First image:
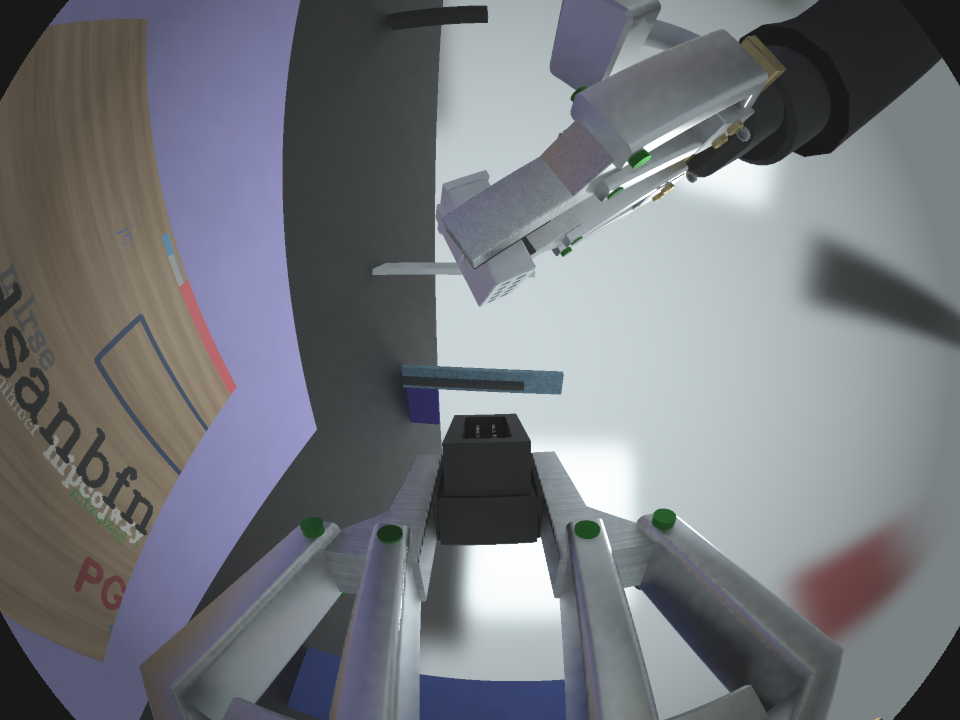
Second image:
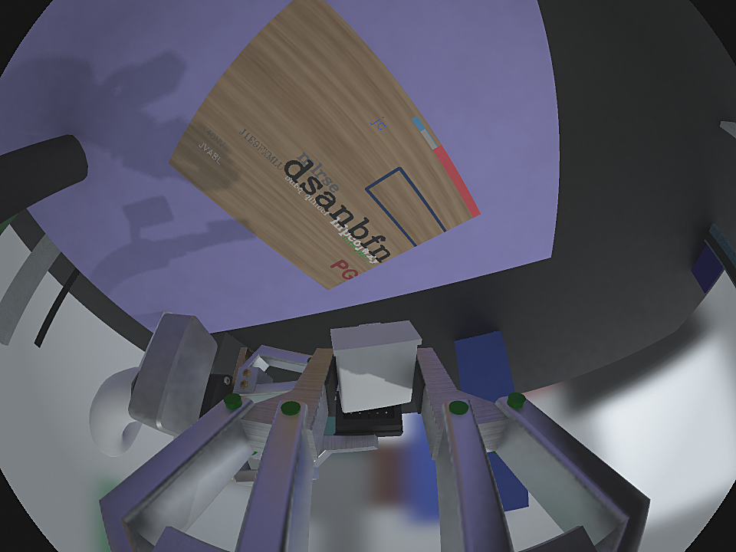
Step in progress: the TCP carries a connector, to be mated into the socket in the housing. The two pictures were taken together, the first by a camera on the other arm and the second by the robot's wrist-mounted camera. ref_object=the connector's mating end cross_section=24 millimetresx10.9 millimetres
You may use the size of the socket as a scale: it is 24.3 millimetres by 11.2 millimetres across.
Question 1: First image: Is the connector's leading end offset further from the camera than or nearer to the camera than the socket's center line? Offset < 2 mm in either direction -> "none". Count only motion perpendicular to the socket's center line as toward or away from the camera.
further

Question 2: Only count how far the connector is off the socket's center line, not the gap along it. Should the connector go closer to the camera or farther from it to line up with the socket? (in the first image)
Closer

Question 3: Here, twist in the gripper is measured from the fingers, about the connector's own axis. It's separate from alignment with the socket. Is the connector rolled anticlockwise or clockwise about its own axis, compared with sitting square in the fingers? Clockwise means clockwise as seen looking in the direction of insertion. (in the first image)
anticlockwise

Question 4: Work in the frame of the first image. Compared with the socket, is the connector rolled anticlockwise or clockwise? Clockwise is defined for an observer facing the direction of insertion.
anticlockwise

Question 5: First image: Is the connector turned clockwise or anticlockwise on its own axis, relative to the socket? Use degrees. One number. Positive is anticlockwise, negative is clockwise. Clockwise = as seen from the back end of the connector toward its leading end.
11

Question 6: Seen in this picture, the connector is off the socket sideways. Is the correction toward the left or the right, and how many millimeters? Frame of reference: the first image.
Toward the left, 5.7 mm

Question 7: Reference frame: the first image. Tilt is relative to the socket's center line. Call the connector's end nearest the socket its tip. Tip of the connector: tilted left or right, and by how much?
Right by 25°
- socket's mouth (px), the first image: [485, 426]
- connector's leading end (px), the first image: [505, 289]
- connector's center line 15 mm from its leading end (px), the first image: [479, 239]
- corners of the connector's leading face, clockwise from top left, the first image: [496, 284], [538, 267], [511, 293], [478, 308]
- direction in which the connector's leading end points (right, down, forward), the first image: [0.44, 0.90, 0.01]
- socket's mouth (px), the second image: [368, 408]
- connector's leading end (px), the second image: [374, 397]
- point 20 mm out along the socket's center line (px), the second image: [368, 395]
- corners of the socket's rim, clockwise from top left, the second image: [343, 397], [393, 396], [394, 418], [342, 419]
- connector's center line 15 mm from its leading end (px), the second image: [374, 366]
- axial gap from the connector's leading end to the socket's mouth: 0.0341 m
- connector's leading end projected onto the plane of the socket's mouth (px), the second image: [373, 419]
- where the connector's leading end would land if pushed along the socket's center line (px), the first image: [508, 423]

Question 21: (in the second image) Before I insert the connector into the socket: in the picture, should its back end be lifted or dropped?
Dropped

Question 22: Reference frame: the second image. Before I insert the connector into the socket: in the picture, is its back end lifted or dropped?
Lifted
